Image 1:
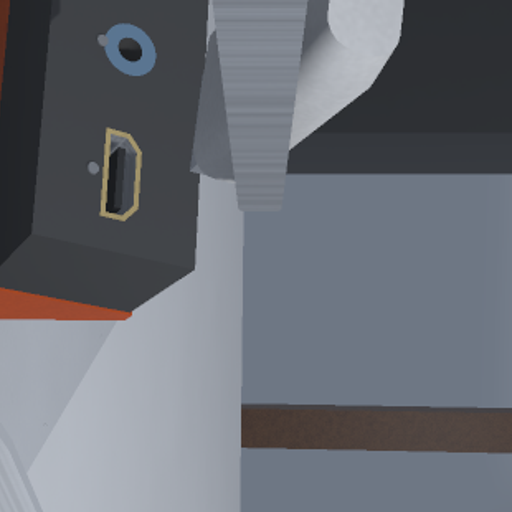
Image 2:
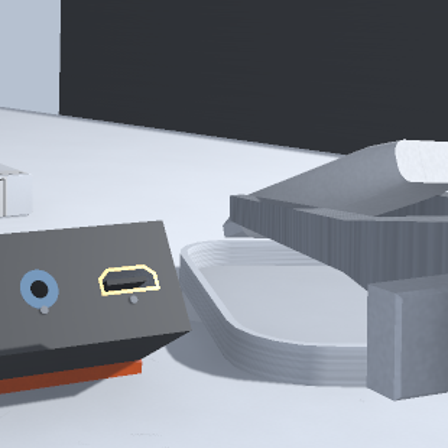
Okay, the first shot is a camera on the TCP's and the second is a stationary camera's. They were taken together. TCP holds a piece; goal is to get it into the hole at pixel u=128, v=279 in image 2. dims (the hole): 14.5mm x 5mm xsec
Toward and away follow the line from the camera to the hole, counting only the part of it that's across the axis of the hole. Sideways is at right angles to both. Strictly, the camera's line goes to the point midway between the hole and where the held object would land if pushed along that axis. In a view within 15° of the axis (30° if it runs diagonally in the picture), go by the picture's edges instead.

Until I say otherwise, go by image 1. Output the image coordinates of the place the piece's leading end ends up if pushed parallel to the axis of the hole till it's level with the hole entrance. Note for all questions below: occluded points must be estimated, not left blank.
[104, 222]
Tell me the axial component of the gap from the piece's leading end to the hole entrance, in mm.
41 mm
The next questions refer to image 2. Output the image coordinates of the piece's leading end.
[247, 227]
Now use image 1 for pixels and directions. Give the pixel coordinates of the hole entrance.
[121, 175]
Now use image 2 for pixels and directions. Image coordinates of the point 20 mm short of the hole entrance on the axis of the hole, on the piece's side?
[164, 252]
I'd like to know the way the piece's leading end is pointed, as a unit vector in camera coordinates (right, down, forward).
[-0.47, 0.23, 0.85]
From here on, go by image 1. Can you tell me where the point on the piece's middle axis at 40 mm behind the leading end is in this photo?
[330, 6]
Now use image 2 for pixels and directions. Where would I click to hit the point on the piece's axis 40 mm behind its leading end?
[390, 176]
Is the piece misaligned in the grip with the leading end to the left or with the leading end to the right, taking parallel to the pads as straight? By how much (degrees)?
Left, 14°
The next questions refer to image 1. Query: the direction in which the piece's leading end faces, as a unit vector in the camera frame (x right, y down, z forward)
[-0.35, 0.08, 0.93]
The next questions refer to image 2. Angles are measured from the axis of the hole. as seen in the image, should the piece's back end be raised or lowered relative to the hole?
it should be raised.
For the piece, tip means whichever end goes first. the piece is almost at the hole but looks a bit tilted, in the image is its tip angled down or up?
its tip is angled up.
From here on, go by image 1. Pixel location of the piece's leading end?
[211, 127]
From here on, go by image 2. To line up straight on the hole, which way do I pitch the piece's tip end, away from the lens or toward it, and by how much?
Away from the lens, 3°
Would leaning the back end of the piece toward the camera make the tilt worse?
No
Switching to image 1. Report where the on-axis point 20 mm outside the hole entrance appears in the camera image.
[169, 129]
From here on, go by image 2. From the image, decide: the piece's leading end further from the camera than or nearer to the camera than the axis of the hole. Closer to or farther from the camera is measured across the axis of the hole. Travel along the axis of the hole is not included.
Further
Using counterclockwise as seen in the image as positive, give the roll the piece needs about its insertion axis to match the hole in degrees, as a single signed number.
2
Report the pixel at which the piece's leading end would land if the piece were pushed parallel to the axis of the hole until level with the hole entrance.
[162, 285]
